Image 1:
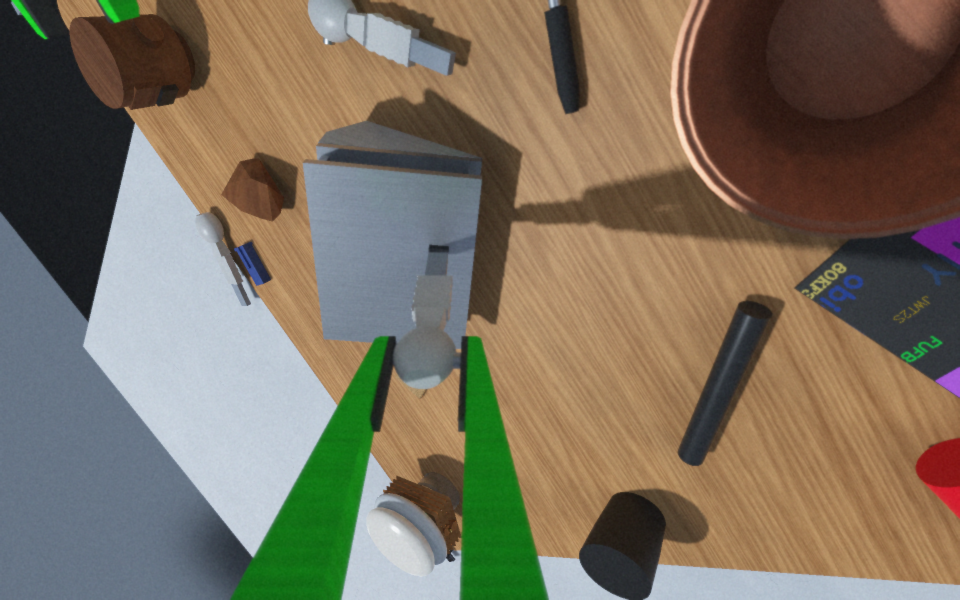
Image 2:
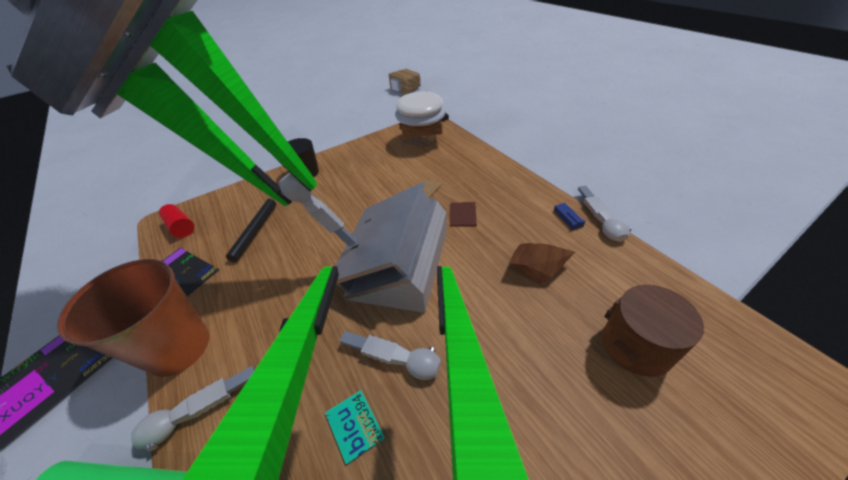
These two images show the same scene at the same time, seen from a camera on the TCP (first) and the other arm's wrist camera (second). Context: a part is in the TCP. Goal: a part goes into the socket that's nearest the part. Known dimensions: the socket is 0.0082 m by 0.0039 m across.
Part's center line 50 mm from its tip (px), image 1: (427, 336)
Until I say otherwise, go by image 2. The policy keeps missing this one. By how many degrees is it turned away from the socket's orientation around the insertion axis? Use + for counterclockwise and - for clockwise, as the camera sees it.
6°
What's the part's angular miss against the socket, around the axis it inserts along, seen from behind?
6 degrees counterclockwise
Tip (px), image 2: (353, 243)
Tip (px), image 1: (438, 256)
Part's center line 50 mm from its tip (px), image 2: (305, 197)
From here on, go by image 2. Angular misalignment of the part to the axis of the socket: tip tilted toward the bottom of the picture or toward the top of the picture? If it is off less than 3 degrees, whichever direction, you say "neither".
neither
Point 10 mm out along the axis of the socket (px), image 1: (437, 262)
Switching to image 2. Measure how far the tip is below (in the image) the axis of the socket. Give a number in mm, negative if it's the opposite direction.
-1.2
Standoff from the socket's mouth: 2.5 mm
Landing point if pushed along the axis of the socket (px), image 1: (438, 252)
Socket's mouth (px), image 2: (354, 247)
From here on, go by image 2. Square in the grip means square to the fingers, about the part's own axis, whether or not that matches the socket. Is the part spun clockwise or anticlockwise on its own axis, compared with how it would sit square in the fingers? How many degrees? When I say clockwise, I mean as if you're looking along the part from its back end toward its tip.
0 degrees
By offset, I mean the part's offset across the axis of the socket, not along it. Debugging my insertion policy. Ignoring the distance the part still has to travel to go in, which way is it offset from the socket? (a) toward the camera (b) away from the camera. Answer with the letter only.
b
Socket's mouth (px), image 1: (438, 249)
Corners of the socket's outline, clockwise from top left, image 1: (428, 244), (449, 246), (448, 254), (428, 252)
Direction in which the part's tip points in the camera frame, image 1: [0.00, -0.59, 0.81]
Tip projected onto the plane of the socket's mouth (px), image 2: (355, 245)
